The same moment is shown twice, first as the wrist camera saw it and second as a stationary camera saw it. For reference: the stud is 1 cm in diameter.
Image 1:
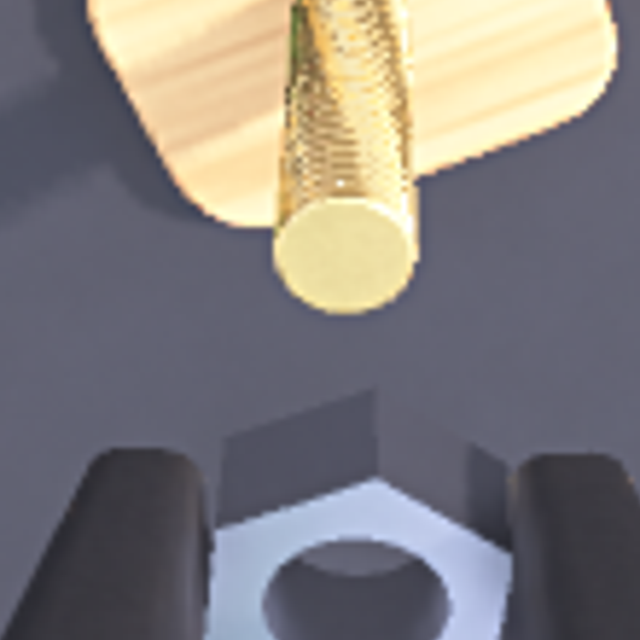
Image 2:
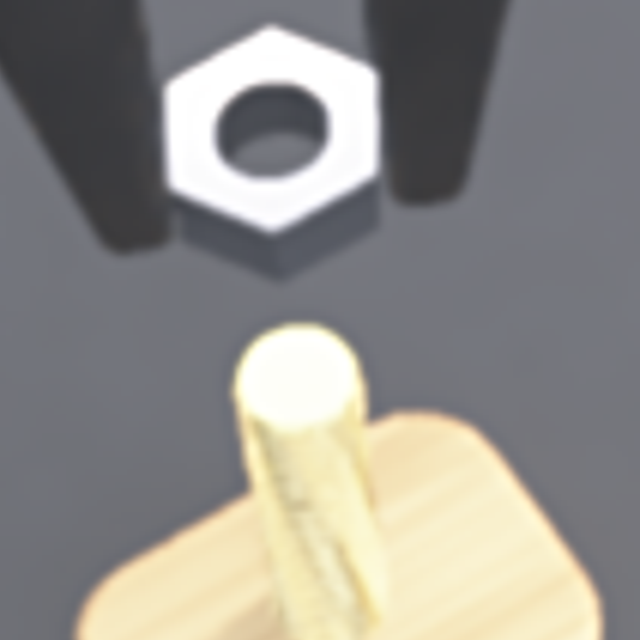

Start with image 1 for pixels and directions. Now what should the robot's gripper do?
Shift the held hex nut 1.0 mm left and 0.6 mm away from the camera. Then guide it straight on.
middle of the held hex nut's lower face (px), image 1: (357, 509)
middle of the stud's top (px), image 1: (345, 257)
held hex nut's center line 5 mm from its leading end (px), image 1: (356, 566)
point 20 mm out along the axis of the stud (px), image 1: (341, 436)
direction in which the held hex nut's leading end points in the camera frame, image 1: [0.00, -0.37, 0.93]
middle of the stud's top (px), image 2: (297, 377)
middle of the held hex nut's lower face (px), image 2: (280, 188)
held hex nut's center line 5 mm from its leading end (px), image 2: (275, 153)
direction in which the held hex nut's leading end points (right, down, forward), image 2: [-0.02, 0.63, 0.78]
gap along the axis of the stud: 27.7 mm
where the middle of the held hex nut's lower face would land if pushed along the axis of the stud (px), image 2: (307, 370)
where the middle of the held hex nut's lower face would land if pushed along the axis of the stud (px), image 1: (359, 251)
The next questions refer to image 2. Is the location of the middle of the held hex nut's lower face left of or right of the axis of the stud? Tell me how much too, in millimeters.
right, 1.0 mm
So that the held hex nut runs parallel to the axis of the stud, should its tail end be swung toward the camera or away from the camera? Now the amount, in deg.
0°
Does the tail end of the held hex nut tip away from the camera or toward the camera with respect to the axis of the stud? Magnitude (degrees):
0°
